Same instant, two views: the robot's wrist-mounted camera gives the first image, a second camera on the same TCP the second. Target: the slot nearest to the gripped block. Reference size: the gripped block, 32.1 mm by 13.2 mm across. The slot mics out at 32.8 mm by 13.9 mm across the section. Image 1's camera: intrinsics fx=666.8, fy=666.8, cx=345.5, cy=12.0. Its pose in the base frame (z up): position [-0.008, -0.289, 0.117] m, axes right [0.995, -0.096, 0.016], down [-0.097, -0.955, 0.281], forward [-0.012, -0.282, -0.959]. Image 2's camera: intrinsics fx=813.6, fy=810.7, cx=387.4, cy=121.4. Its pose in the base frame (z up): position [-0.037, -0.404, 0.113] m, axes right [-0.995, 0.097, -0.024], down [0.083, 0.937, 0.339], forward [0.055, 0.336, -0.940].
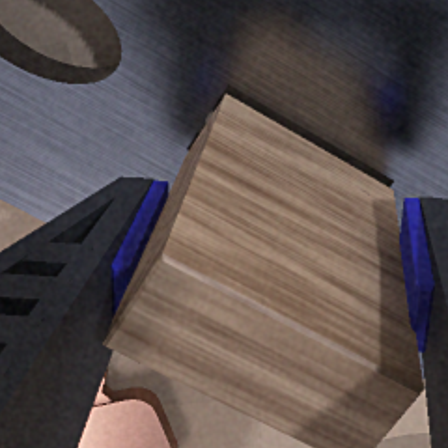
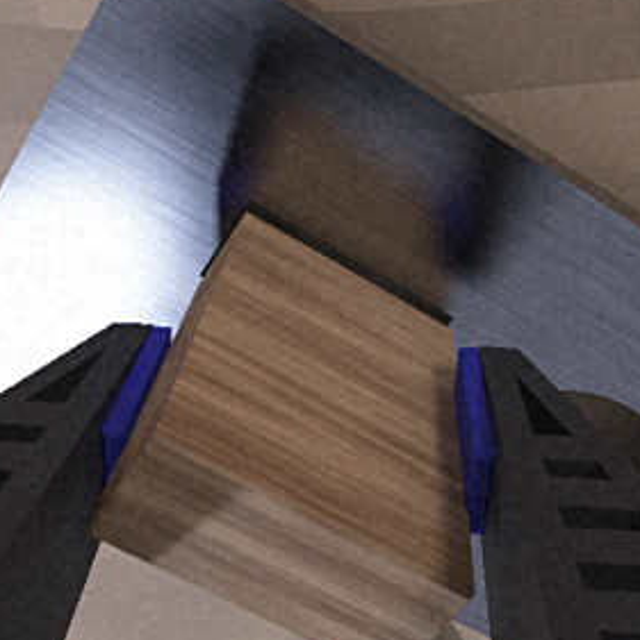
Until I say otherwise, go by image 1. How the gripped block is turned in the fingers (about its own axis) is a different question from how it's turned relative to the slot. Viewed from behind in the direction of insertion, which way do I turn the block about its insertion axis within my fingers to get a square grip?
Anticlockwise
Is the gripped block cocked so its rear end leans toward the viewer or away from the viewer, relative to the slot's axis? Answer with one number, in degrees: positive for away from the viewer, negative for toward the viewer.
0
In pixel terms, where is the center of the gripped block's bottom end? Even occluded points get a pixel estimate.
(290, 172)
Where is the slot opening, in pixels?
(291, 165)
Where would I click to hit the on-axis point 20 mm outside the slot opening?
(282, 237)
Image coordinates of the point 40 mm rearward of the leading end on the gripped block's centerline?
(266, 360)
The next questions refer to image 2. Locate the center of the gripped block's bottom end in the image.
(326, 306)
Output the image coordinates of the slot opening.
(327, 296)
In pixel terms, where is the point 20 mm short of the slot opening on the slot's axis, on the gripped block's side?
(311, 390)
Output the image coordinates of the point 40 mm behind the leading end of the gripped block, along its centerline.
(283, 554)
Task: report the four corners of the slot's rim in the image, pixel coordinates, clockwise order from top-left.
(249, 199), (454, 317), (399, 386), (199, 275)
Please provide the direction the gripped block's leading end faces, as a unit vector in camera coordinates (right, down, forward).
[0.02, -0.34, 0.94]
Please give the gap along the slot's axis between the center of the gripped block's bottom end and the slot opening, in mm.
2.3 mm
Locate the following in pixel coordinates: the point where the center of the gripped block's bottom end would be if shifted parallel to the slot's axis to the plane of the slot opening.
(327, 296)
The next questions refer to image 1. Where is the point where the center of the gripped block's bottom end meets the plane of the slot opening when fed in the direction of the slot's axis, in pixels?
(291, 165)
